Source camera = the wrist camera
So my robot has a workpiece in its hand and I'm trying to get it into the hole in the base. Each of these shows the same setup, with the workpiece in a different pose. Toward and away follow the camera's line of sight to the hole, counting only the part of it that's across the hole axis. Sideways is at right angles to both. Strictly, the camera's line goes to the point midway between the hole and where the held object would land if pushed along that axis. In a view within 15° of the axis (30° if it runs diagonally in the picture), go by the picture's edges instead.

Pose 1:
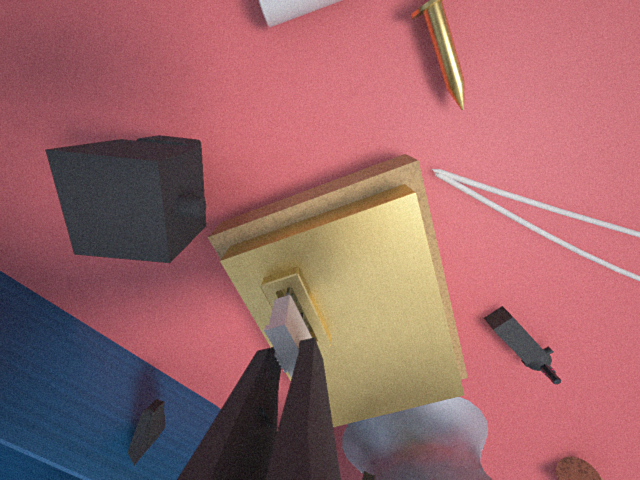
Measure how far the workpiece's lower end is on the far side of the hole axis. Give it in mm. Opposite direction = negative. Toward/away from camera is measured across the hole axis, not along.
0.0
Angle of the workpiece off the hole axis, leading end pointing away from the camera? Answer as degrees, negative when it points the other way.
0.0
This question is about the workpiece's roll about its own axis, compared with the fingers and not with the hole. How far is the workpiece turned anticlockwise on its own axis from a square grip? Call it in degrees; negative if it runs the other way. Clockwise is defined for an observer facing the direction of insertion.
4.0
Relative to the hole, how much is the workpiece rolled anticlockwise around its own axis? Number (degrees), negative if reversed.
0.0
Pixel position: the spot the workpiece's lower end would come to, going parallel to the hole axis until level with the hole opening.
[297, 317]
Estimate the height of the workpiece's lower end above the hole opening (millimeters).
3.9 mm

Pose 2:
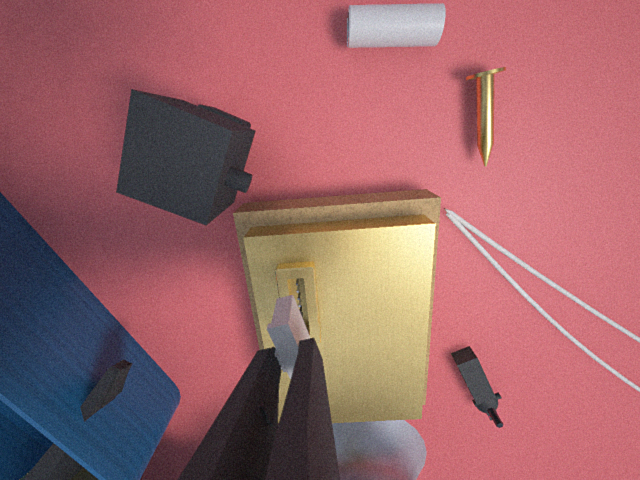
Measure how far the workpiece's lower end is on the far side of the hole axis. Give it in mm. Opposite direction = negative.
0.0
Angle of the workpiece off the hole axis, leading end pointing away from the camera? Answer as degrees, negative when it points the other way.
-2.5
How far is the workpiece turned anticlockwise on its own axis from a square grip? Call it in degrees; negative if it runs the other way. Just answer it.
0.0
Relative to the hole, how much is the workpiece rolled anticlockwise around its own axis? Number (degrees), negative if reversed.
12.0
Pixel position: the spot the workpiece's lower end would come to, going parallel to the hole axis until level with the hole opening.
[299, 308]
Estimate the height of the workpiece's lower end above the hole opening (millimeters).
9.5 mm

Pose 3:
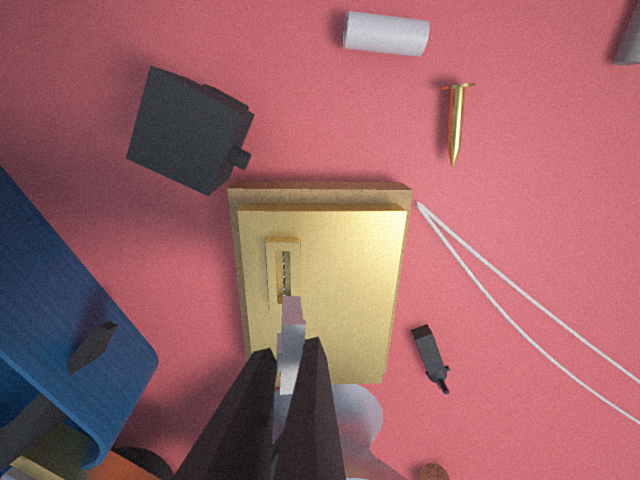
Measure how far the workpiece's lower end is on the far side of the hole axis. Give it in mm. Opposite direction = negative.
2.7
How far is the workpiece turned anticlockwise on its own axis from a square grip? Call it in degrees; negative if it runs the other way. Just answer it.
-21.8
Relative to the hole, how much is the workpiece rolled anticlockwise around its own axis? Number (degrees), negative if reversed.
-3.9
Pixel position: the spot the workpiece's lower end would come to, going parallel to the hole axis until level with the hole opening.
[292, 285]
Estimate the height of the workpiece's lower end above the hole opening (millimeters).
24.7 mm

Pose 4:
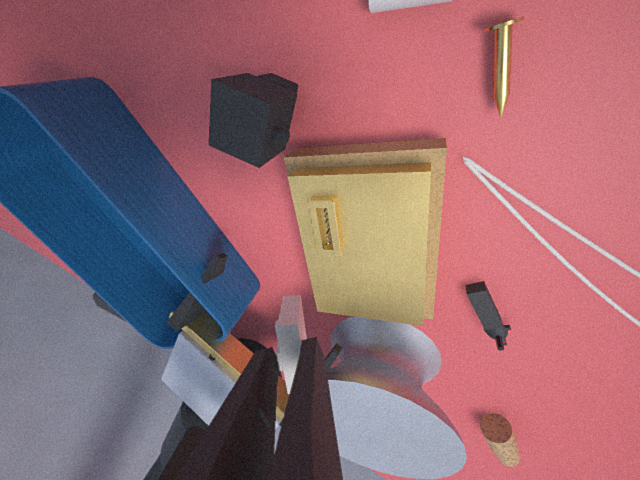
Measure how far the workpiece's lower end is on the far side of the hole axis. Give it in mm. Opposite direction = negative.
-4.6
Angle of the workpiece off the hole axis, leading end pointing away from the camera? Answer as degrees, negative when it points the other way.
17.6
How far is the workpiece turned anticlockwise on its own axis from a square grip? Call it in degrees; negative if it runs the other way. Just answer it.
-11.6
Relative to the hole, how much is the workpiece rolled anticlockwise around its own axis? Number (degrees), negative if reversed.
-2.4
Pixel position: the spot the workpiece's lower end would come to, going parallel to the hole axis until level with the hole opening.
[342, 230]
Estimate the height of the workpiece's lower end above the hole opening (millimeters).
59.4 mm

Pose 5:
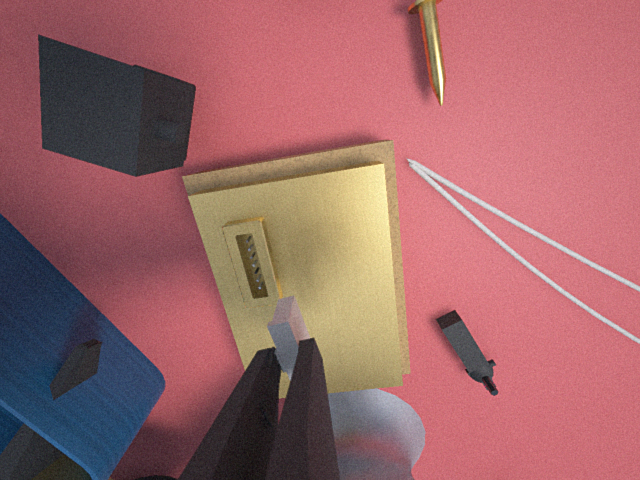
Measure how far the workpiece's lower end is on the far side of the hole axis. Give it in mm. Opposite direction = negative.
10.2
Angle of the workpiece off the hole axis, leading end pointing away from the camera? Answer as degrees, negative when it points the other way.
0.1
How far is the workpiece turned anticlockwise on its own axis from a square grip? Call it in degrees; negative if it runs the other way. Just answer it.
0.0
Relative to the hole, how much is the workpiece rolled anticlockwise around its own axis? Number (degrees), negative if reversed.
7.1
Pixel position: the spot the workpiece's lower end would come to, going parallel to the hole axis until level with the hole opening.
[300, 308]
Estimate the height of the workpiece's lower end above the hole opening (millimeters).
10.6 mm

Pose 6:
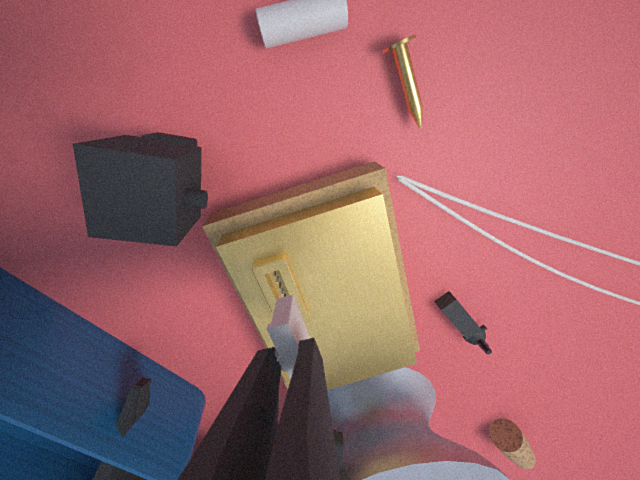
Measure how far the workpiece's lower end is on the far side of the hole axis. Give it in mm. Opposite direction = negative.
-3.7
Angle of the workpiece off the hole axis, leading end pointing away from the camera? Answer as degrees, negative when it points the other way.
1.0
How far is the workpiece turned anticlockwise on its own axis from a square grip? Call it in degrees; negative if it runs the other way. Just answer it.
0.0
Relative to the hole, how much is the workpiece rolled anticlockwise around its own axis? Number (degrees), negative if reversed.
0.0
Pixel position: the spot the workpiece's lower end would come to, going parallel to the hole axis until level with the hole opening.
[295, 288]
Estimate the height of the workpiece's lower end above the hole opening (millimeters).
21.0 mm

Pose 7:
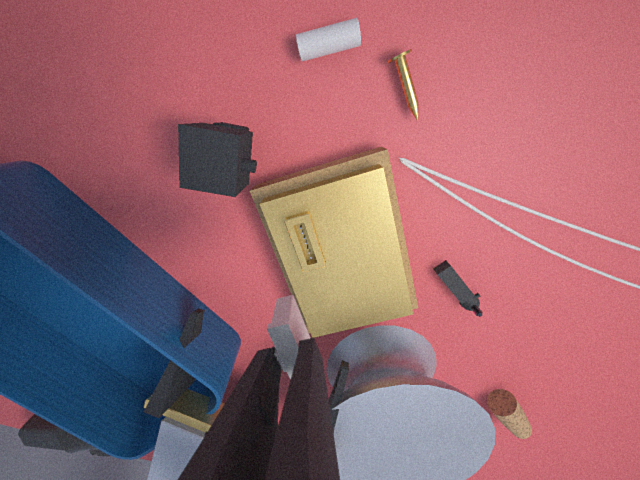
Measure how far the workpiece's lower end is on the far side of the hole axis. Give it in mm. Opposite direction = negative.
0.0
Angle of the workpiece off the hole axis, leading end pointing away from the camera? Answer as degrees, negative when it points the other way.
0.0
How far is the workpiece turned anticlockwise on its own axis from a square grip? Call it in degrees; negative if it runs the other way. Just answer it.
0.0
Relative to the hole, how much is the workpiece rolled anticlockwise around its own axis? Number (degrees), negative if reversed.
0.0
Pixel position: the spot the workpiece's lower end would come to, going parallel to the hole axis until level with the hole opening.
[305, 244]
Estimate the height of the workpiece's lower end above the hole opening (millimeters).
63.0 mm
